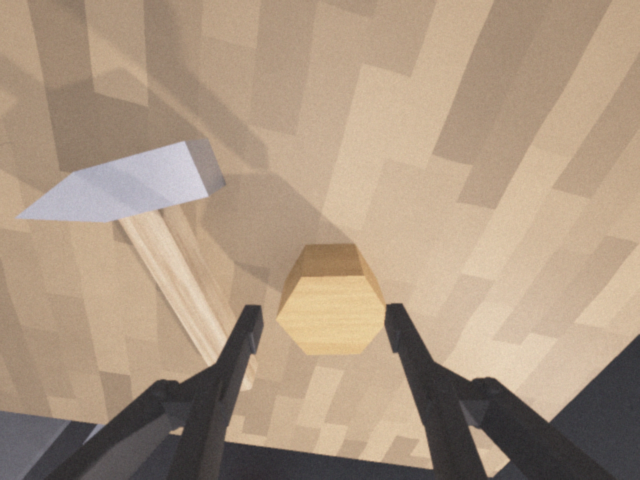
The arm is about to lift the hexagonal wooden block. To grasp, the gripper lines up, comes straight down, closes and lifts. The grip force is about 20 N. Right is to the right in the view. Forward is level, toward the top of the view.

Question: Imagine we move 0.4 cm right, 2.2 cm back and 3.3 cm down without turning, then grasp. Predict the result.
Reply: A finger hits the hexagonal wooden block on the way in.

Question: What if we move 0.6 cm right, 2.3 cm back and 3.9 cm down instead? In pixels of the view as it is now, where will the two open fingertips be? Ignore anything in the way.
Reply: [287, 301] and [375, 300]

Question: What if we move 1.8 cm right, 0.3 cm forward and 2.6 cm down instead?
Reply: [303, 279] and [405, 278]
